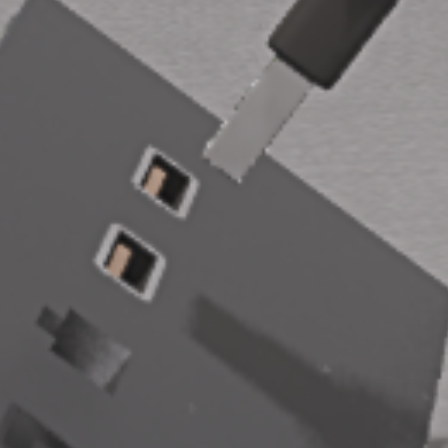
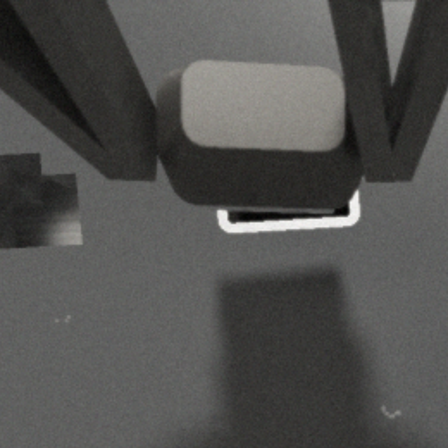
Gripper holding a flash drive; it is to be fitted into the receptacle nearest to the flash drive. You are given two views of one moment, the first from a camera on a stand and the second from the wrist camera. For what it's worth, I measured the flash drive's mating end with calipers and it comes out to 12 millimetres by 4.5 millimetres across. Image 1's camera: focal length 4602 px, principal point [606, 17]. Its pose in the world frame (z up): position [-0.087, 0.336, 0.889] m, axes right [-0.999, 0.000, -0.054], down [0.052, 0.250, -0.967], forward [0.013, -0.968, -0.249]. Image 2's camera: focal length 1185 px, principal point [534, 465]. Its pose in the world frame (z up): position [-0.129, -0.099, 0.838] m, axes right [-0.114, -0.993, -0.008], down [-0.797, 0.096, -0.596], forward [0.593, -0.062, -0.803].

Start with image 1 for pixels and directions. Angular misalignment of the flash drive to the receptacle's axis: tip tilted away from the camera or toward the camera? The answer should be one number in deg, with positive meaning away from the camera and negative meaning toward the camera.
-10

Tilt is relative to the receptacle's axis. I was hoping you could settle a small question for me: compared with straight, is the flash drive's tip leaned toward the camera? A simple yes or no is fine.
Yes

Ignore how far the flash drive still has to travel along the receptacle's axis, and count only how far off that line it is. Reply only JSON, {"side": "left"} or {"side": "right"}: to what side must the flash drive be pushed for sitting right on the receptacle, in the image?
{"side": "left"}

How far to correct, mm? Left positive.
1.2 mm

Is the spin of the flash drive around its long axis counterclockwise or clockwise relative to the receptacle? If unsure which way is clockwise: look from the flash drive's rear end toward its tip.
clockwise
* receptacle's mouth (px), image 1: [130, 262]
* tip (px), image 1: [223, 164]
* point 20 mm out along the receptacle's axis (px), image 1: [254, 103]
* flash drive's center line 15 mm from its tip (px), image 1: [318, 38]
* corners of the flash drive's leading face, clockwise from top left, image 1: [208, 143], [245, 171], [238, 185], [200, 156]
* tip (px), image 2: [264, 186]
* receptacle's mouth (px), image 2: [287, 196]
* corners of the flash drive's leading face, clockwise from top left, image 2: [194, 158], [333, 163], [333, 214], [195, 210]
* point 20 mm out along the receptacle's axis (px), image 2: [248, 158]
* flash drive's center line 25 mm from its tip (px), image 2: [264, 122]
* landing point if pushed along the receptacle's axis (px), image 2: [288, 209]
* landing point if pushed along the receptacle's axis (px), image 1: [141, 269]
